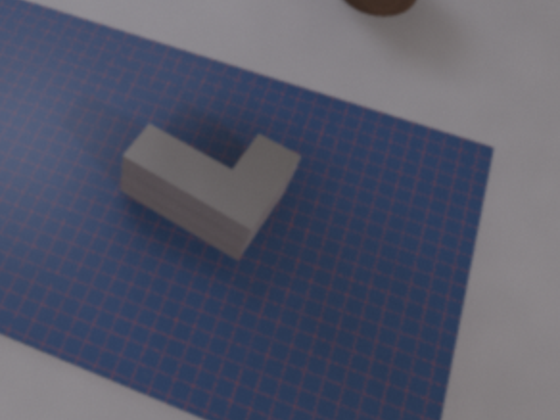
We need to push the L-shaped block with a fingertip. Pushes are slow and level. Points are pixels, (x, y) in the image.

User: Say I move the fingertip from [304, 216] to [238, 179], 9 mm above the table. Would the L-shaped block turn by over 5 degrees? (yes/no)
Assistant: yes

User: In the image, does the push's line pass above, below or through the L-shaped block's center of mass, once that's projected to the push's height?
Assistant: Above it

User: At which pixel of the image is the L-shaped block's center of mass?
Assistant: [211, 189]

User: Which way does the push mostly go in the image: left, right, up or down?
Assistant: left
